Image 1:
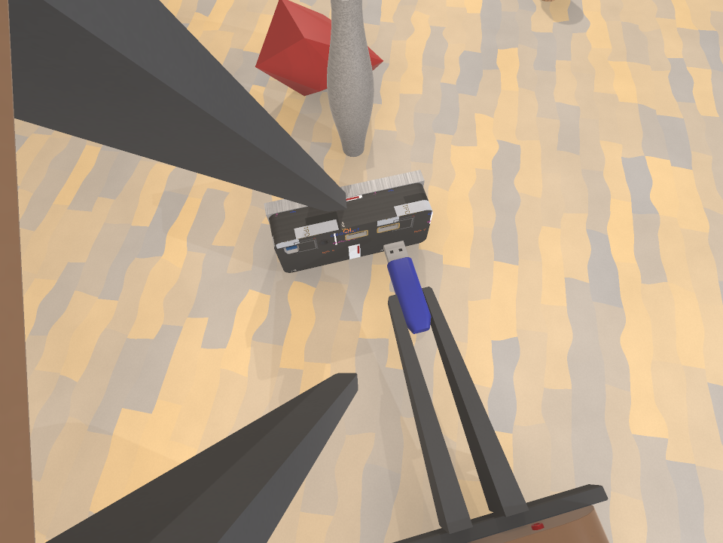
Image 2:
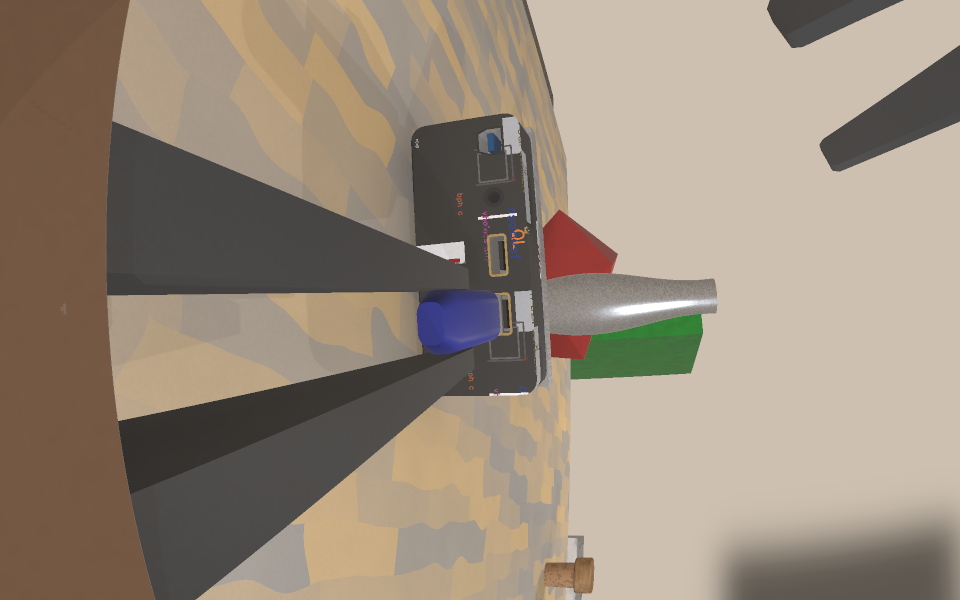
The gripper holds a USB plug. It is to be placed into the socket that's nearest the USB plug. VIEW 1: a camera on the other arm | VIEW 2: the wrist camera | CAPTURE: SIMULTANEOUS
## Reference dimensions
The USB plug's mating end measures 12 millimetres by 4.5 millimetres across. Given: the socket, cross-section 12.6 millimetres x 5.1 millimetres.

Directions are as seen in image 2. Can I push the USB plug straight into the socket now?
No. Move the USB plug 0.8 mm to the left and 0.5 mm toward the bottom of the picture. Then slide it straight in.
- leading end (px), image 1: (393,244)
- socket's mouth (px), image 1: (388,227)
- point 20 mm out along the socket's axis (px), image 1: (397,256)
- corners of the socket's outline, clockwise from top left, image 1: (378,228), (398,223), (398,227), (378,232)
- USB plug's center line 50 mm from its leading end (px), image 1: (419,323)
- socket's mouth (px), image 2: (501,314)
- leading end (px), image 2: (494,314)
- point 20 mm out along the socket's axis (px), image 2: (485,316)
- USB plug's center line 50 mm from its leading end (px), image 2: (437,322)
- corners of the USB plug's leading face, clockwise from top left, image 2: (486,295), (500,294), (502,333), (488,333)
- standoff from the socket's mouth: 11.9 mm
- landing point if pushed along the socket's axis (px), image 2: (503,312)
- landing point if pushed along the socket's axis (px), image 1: (387,227)
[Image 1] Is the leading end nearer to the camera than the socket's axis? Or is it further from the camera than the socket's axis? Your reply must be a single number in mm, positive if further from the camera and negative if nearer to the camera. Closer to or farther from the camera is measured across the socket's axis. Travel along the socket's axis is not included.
-0.9
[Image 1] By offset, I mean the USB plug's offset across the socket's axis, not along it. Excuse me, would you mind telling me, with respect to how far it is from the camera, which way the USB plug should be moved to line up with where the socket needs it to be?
Farther from the camera
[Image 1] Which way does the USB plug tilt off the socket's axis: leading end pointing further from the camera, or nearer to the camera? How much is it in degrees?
0°
